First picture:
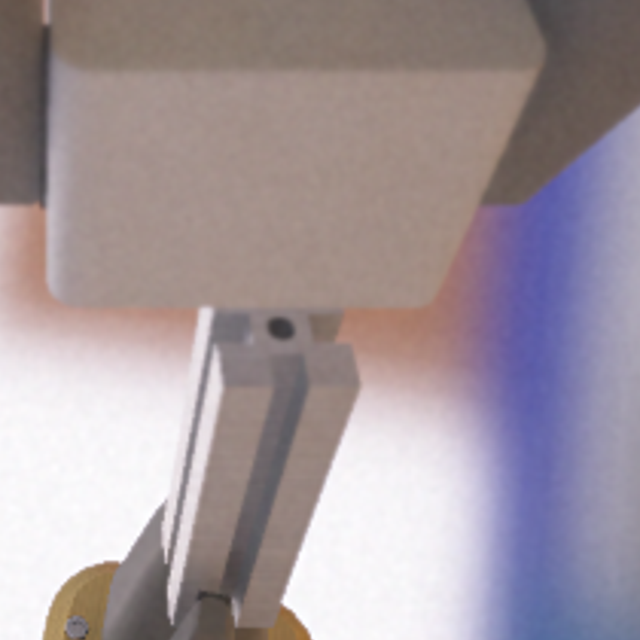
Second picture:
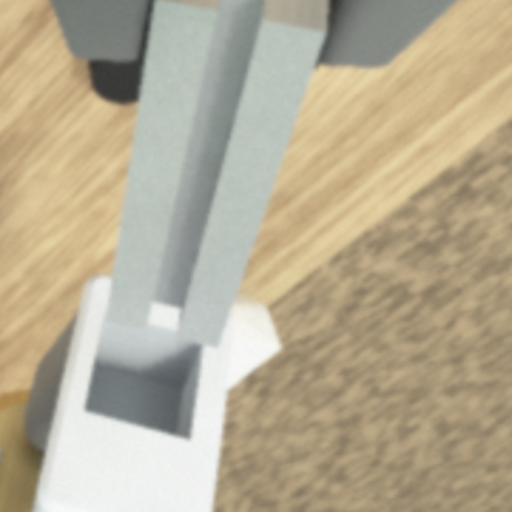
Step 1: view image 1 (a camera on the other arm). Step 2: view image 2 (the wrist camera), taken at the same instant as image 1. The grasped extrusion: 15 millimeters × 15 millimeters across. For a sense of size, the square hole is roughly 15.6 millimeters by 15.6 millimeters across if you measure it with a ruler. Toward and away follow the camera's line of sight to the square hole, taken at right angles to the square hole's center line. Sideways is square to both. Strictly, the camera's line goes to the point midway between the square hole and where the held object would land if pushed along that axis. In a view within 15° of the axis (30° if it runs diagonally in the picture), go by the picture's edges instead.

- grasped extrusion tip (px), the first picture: (280, 328)
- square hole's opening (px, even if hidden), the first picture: (267, 216)
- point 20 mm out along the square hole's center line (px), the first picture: (240, 326)
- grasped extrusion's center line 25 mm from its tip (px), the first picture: (250, 443)
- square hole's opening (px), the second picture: (146, 373)
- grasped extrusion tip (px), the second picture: (170, 283)
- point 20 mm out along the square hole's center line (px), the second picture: (167, 313)
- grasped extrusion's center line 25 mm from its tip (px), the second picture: (193, 184)
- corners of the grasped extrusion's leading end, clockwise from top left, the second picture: (125, 223), (231, 247), (218, 348), (104, 320)
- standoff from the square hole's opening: 19.8 mm
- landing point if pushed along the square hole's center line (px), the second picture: (148, 344)
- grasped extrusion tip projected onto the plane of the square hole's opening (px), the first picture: (312, 219)

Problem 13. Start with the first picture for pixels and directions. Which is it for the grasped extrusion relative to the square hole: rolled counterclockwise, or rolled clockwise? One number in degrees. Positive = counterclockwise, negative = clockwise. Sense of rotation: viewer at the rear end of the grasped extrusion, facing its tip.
0

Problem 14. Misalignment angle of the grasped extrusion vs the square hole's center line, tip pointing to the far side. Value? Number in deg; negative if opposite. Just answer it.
2

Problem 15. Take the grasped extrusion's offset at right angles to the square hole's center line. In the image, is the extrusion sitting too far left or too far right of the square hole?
Right

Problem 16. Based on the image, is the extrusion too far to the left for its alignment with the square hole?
No

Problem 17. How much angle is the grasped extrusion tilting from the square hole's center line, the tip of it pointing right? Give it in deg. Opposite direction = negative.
-1

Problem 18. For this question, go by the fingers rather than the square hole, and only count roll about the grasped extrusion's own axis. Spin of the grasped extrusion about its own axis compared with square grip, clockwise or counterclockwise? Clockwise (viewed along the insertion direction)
clockwise
